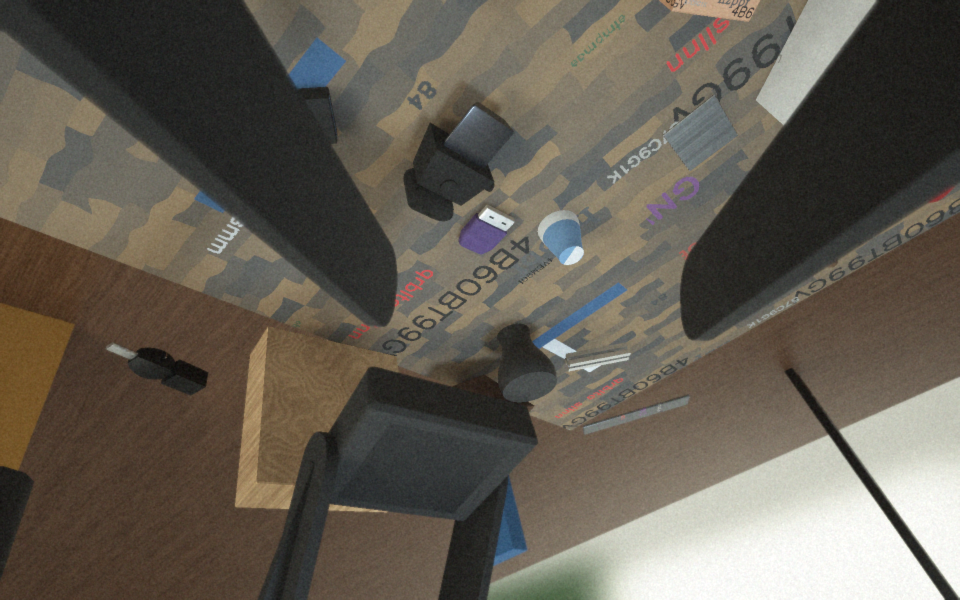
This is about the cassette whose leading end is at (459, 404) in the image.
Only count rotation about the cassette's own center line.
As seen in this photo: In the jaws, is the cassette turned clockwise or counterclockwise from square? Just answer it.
Clockwise
